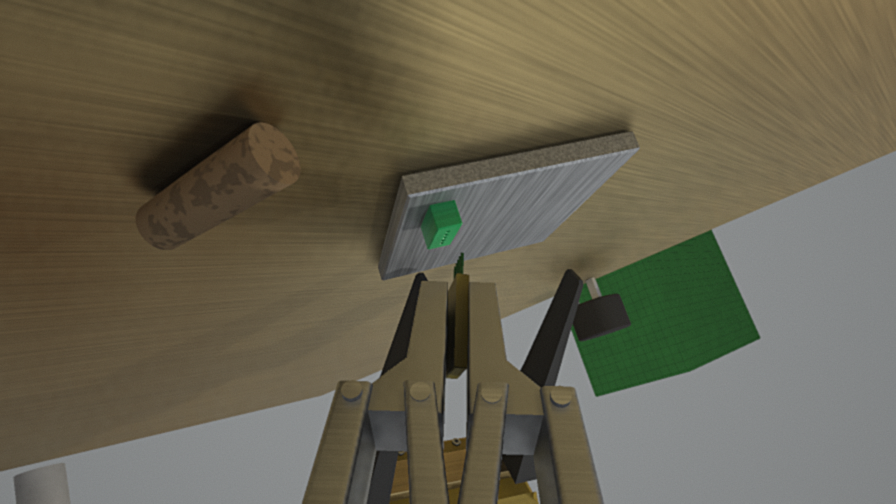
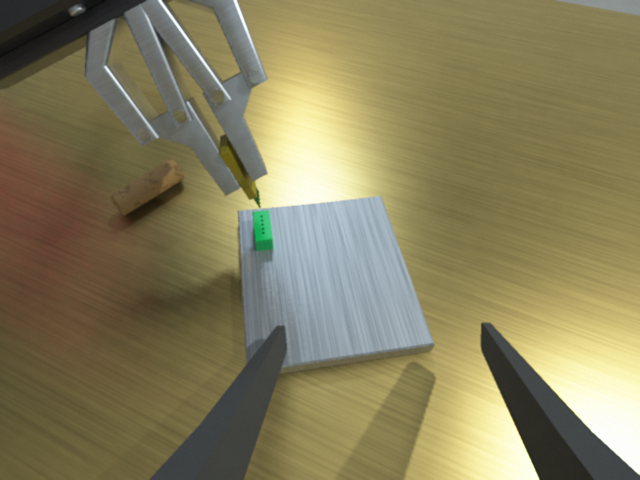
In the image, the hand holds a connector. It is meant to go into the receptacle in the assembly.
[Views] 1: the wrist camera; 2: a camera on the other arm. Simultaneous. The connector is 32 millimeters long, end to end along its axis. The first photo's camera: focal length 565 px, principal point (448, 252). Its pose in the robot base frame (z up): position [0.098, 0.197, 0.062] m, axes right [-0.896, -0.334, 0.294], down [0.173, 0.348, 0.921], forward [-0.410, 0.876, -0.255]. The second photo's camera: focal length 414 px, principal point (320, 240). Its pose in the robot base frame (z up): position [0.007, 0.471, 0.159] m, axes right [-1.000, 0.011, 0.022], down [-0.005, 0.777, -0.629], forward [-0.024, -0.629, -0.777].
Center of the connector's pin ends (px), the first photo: (458, 260)
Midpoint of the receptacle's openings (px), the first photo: (444, 237)
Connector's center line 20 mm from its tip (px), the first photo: (457, 327)
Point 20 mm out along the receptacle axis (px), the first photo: (464, 300)
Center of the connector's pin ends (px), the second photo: (259, 199)
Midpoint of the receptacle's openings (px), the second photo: (262, 224)
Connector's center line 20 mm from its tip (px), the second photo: (238, 167)
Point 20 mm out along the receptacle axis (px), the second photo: (258, 193)
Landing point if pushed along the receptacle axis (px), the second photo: (261, 214)
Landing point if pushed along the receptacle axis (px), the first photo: (449, 230)

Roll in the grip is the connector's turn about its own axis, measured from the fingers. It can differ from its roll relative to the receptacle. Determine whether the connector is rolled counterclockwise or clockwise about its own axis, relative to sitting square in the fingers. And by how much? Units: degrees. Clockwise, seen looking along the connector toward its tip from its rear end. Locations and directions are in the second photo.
10° clockwise

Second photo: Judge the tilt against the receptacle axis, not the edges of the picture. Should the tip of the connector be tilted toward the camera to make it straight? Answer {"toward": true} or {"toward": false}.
{"toward": false}

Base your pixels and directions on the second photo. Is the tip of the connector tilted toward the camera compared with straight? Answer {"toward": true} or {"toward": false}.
{"toward": true}

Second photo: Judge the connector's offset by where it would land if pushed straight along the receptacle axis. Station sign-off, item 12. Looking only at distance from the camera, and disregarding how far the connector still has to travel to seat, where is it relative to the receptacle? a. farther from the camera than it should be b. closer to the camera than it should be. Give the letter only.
a

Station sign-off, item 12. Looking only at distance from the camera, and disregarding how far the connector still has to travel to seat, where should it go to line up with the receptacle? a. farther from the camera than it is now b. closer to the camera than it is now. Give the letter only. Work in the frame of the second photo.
b

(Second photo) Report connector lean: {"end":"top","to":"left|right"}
{"end":"top","to":"left"}

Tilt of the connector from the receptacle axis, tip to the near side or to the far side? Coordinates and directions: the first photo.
Far side

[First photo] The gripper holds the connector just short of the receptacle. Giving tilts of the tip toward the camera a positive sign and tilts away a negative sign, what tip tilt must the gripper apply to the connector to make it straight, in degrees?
+11°
